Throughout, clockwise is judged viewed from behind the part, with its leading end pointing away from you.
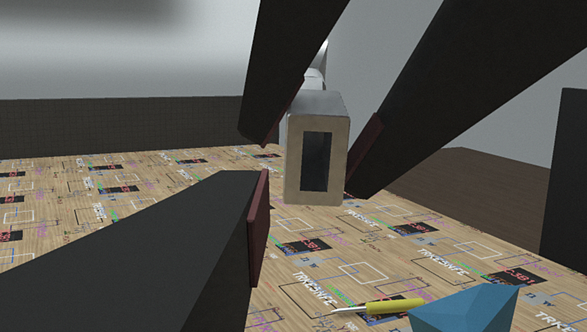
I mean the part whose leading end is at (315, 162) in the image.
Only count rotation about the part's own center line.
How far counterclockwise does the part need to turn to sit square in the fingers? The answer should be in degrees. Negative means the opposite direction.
+27
